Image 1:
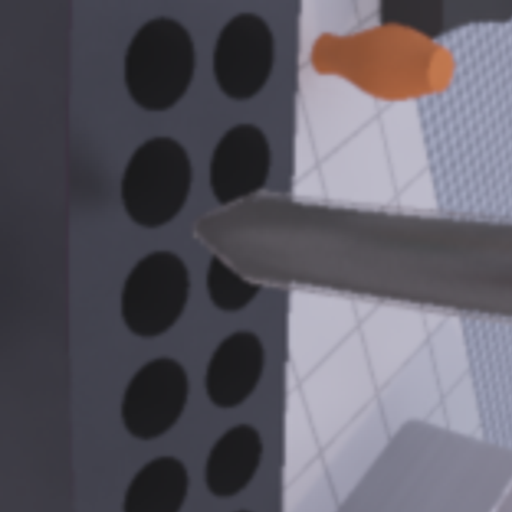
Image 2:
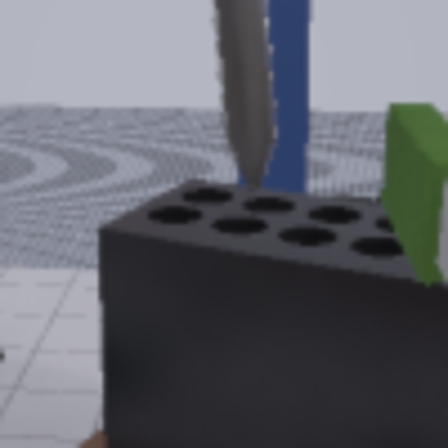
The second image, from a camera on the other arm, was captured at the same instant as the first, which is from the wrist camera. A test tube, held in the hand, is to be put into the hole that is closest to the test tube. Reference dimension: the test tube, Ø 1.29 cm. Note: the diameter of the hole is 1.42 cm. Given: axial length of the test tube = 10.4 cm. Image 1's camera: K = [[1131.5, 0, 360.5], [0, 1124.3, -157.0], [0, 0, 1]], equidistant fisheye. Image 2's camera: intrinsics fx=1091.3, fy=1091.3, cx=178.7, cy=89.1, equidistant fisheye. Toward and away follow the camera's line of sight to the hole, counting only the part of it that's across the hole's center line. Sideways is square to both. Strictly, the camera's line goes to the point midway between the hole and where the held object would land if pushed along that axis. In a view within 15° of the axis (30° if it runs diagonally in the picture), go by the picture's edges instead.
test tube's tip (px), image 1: (199, 226)
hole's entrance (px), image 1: (157, 182)
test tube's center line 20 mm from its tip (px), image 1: (308, 244)
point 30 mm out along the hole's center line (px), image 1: (311, 226)
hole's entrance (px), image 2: (239, 225)
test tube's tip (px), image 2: (254, 188)
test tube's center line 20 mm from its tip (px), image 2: (247, 106)
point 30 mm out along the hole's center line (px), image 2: (240, 105)
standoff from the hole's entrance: 10 mm
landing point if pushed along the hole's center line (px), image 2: (253, 229)
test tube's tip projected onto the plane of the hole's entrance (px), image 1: (151, 211)
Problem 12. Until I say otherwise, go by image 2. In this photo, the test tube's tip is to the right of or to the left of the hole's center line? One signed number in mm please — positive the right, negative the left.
3
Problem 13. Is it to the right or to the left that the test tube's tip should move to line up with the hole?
left
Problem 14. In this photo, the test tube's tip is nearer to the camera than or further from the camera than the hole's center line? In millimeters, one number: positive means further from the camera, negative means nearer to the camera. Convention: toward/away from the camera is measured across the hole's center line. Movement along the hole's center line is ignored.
-3
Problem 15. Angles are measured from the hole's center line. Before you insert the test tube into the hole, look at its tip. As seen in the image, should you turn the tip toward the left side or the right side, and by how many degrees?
The left side, 5 degrees
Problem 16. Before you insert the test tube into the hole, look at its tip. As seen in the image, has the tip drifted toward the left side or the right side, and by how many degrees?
The right side, 5 degrees
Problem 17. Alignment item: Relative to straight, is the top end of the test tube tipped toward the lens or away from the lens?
The top end is tipped 3° away from the lens.
